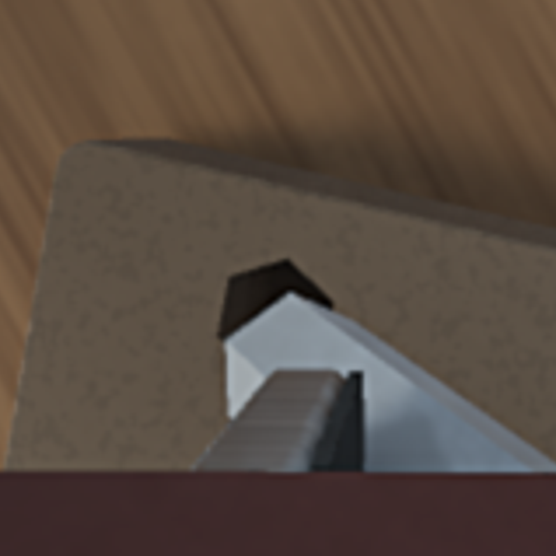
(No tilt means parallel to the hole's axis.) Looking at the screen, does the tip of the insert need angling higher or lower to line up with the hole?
Lower
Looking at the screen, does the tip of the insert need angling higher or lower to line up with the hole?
Lower
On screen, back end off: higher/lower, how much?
Lower, 9°
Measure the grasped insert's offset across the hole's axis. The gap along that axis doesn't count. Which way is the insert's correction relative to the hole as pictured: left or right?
Left
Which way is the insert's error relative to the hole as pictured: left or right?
Right
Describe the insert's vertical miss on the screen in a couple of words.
Too far up
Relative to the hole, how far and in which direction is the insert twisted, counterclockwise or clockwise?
It's twisted 13° counterclockwise.
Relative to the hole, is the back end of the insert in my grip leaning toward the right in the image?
Yes
